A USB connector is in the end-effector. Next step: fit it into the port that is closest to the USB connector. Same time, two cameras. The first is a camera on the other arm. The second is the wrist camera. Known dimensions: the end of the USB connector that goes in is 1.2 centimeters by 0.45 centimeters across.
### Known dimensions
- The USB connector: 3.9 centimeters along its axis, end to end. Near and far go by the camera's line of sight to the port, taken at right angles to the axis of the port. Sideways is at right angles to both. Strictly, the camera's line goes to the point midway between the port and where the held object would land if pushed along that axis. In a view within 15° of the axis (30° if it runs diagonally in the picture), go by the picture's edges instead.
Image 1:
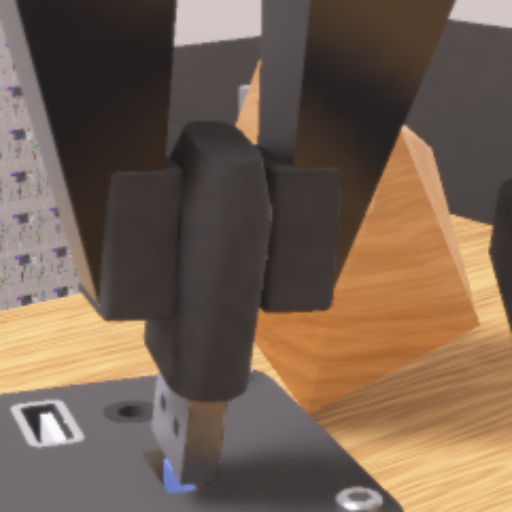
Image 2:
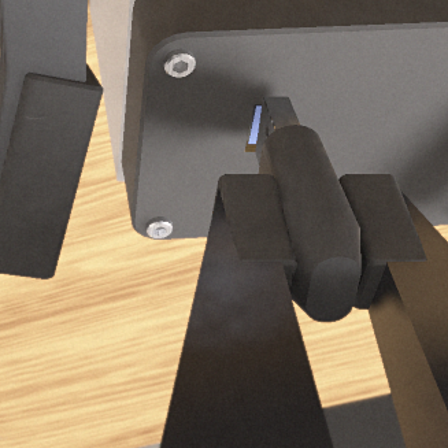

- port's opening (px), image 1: (173, 469)
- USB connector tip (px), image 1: (183, 455)
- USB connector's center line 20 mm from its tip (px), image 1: (202, 301)
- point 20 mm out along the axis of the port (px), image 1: (170, 309)
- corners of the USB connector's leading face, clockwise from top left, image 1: (150, 429), (186, 426), (217, 483), (179, 486)
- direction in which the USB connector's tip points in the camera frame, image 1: [-0.10, 0.91, 0.40]
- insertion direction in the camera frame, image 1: [0.01, 0.97, 0.26]
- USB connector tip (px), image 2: (271, 125)
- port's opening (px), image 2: (262, 128)
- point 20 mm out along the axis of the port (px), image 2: (292, 215)
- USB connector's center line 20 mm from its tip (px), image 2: (299, 199)
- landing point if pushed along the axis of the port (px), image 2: (266, 110)
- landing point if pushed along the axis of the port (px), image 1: (183, 484)

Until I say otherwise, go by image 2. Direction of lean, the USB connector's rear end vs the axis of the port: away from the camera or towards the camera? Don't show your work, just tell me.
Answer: towards

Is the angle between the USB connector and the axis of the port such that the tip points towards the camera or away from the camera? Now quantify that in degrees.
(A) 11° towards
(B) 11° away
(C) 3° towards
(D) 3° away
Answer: B

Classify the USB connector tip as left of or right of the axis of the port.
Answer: right

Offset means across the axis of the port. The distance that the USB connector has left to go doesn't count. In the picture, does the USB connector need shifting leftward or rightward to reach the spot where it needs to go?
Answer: It needs shifting leftward.

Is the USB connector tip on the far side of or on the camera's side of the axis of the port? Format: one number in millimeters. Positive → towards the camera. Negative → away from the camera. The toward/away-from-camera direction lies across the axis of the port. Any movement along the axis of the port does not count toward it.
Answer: 4

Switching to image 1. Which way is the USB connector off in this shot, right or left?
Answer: It's off to the right.

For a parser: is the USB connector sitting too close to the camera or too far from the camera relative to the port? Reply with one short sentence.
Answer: It is too close to the camera.

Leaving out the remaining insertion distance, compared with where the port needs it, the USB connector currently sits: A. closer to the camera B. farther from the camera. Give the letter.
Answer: A
